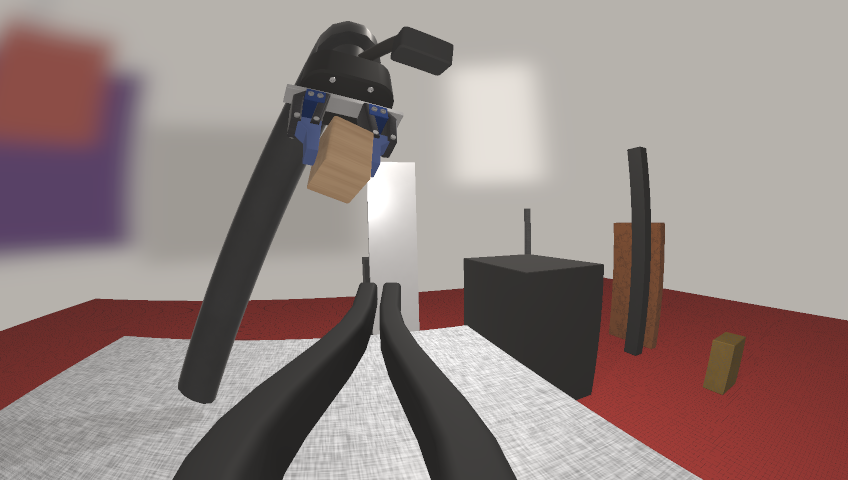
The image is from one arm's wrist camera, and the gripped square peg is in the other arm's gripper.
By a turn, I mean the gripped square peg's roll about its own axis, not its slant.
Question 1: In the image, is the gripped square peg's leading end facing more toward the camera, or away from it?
toward
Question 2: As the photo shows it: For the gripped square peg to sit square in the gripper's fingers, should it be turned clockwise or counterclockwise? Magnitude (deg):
11° counterclockwise
